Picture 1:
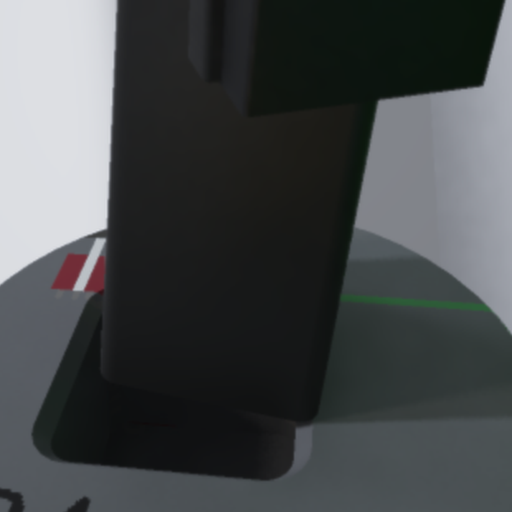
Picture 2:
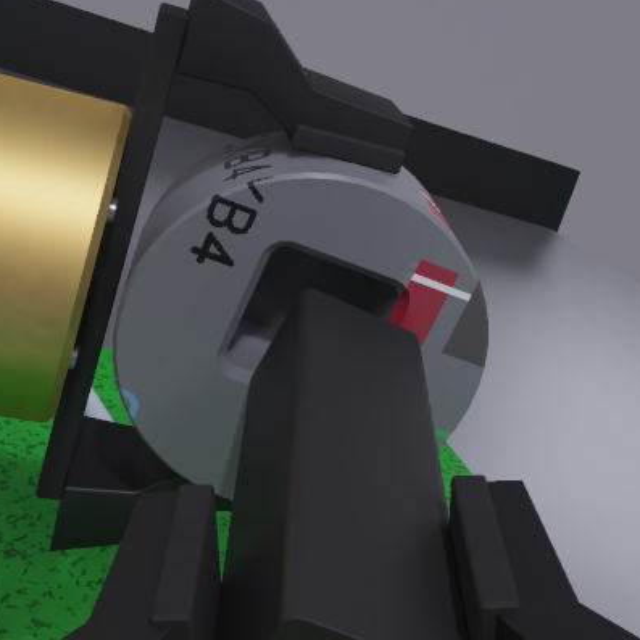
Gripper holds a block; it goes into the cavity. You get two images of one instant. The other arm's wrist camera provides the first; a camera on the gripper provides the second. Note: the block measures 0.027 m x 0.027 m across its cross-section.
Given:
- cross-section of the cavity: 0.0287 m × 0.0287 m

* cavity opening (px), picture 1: [186, 368]
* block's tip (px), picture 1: [224, 325]
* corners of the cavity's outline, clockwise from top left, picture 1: [104, 291], [303, 305], [292, 469], [41, 446]
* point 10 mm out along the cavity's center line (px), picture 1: [184, 304]
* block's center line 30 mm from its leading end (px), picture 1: [248, 131]
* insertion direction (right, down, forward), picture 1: [0.01, 0.93, 0.37]
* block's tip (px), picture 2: [333, 361]
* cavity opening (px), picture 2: [313, 329]
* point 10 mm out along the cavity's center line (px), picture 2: [317, 354]
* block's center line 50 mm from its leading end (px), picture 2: [335, 556]
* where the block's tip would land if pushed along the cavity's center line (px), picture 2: [332, 356]
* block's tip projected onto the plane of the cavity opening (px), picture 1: [224, 338]
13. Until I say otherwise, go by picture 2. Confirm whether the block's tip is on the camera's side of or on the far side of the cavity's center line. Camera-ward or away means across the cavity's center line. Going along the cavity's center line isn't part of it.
far side
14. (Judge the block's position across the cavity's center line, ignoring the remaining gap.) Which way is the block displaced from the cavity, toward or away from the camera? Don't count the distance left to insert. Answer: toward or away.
away
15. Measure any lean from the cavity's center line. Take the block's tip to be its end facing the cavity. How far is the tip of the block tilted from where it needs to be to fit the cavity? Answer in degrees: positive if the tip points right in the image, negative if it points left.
+6°
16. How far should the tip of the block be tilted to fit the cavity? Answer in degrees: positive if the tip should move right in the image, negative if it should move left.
-6°
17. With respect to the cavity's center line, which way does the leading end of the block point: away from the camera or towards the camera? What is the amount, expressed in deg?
towards, 4 degrees
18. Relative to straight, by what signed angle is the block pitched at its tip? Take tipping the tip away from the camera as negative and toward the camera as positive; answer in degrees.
+4°
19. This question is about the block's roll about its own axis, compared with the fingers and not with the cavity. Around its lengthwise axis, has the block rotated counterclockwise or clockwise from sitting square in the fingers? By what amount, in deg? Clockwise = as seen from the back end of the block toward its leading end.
clockwise, 28 degrees
